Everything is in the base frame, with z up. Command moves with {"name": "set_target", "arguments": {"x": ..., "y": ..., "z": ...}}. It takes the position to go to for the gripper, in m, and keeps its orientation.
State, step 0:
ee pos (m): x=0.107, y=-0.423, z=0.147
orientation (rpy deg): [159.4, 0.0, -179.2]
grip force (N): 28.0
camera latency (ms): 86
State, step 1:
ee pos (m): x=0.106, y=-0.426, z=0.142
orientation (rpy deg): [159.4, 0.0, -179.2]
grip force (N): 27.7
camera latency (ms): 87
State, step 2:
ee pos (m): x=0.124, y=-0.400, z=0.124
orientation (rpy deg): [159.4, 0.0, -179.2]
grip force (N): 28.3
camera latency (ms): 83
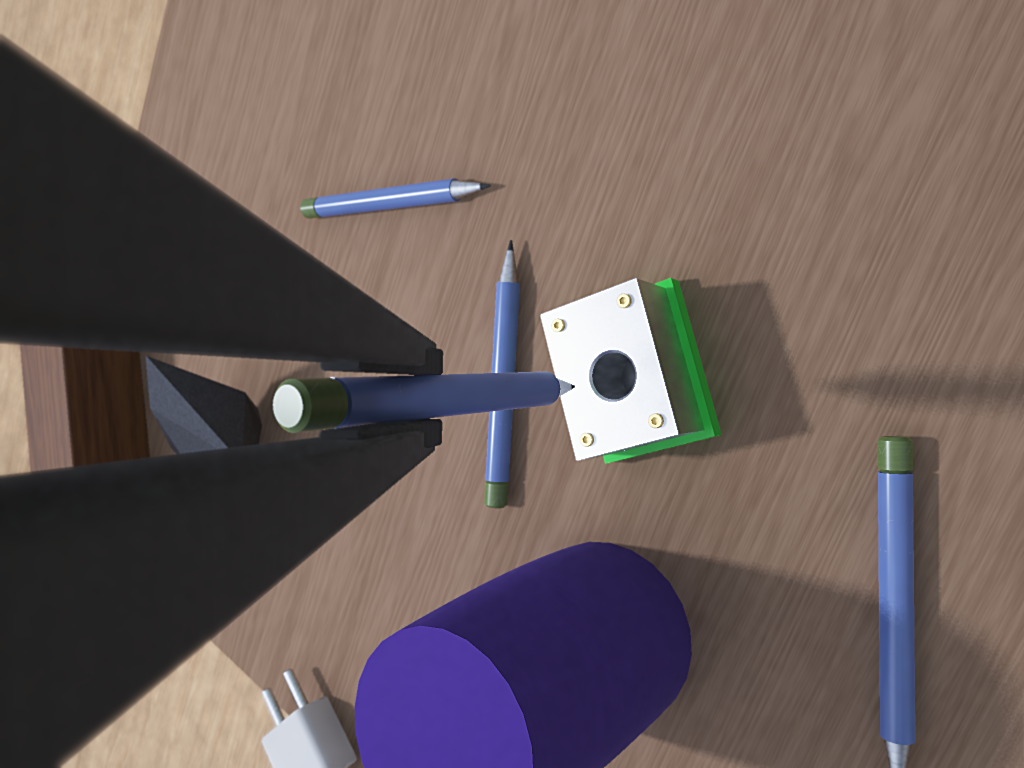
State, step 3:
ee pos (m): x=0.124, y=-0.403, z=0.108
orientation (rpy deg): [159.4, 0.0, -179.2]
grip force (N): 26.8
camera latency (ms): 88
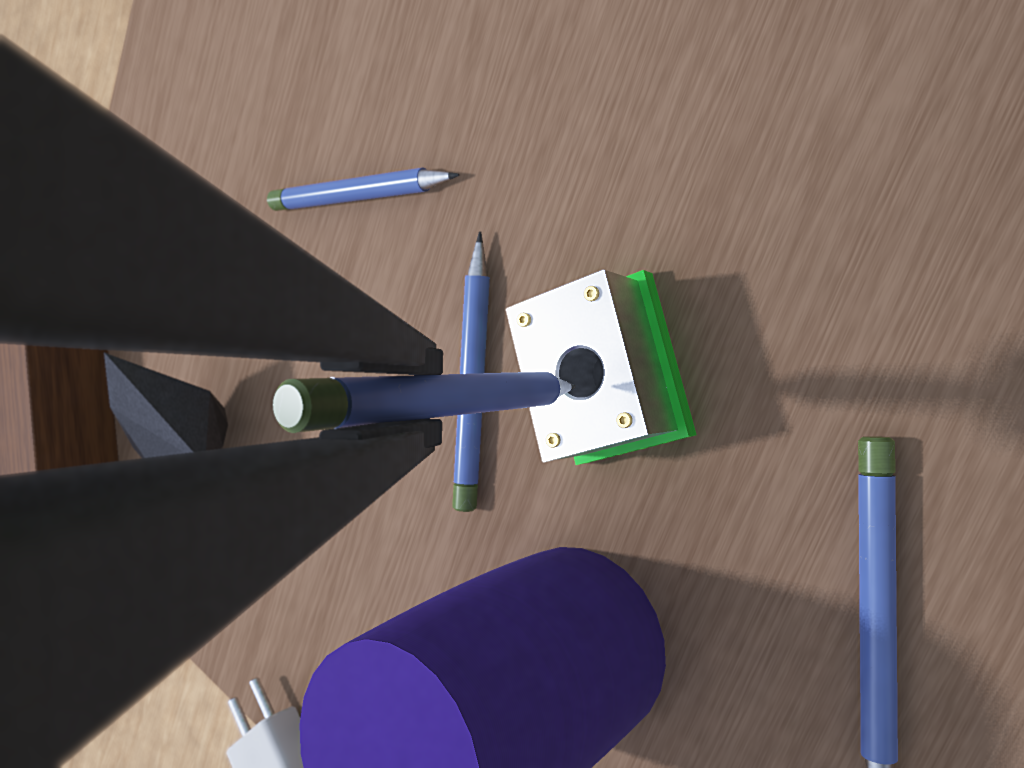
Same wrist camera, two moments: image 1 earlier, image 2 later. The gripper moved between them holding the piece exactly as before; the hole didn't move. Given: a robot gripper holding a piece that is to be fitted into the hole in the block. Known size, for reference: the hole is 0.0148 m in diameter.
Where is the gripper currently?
x=0.124, y=-0.403, z=0.108
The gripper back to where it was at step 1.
{"name": "set_target", "arguments": {"x": 0.106, "y": -0.426, "z": 0.142}}
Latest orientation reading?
[159.4, 0.0, -179.2]
